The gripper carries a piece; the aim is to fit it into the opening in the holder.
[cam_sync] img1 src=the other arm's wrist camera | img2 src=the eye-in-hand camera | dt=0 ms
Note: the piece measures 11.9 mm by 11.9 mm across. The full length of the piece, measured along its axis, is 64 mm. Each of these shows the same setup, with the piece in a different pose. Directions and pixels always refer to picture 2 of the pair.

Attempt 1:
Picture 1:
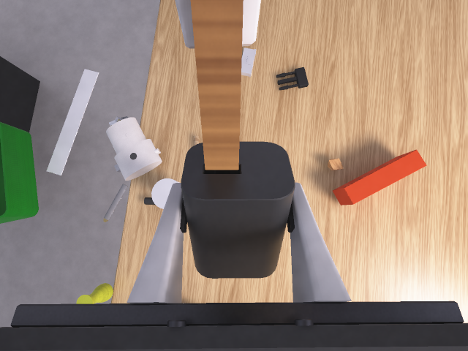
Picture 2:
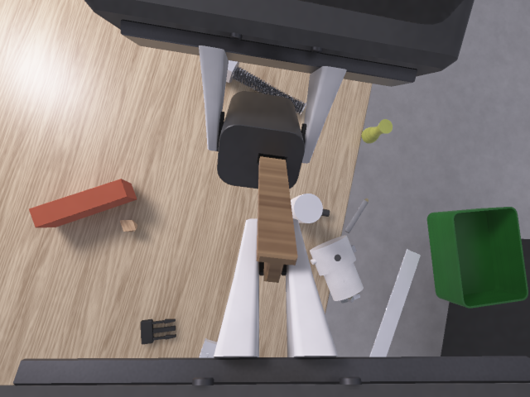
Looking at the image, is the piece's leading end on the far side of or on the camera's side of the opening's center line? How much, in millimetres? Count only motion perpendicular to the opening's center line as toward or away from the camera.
far side, 0.3 mm

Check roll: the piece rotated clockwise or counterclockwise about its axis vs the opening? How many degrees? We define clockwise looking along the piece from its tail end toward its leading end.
0 deg

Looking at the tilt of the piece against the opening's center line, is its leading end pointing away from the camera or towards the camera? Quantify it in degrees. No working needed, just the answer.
0 deg
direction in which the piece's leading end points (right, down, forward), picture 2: [0.00, -0.56, 0.83]

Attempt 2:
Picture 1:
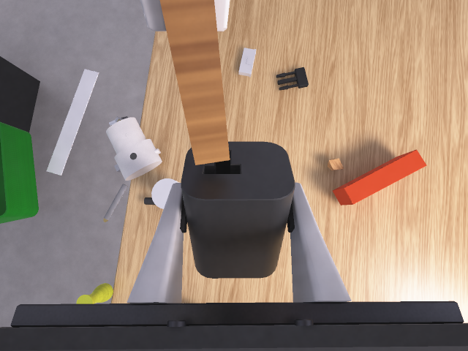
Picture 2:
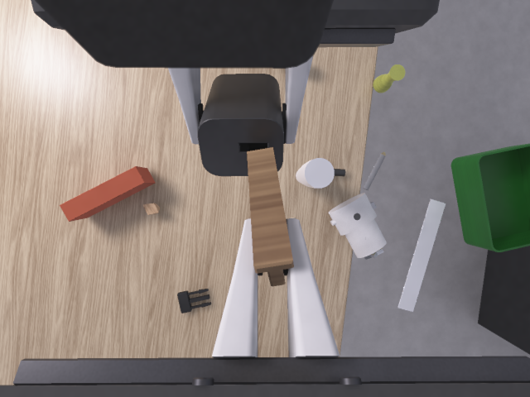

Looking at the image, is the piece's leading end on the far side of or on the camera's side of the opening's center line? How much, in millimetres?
camera's side, 0.8 mm

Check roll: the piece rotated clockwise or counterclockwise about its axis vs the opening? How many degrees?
counterclockwise, 8 deg

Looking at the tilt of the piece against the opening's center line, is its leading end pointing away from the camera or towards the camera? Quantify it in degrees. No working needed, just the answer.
0 deg
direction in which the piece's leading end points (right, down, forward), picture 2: [-0.08, -0.66, 0.75]

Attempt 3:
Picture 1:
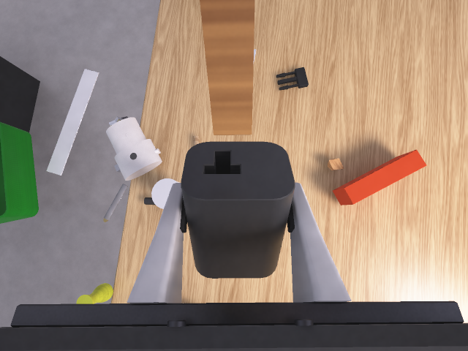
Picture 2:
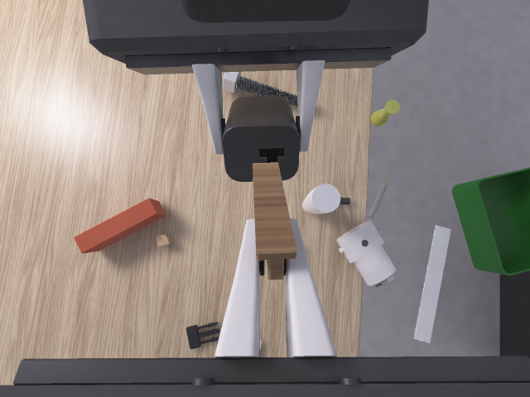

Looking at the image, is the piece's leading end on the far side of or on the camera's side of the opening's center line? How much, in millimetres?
camera's side, 1.3 mm

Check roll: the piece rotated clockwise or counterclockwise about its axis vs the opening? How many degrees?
clockwise, 1 deg

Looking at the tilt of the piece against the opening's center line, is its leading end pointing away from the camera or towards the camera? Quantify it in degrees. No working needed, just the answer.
away, 3 deg
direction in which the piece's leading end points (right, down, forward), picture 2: [-0.05, -0.51, 0.86]

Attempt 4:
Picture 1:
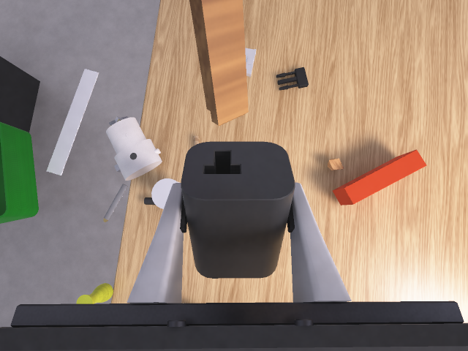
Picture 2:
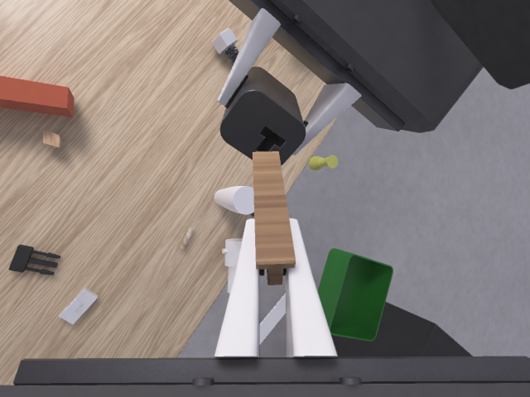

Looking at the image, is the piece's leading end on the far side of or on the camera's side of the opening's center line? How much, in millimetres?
far side, 0.7 mm

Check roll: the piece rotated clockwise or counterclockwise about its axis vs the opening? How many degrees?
counterclockwise, 37 deg

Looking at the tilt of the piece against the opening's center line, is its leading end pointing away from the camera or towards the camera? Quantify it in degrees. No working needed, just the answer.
towards, 5 deg
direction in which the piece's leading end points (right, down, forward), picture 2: [-0.05, -0.63, 0.77]
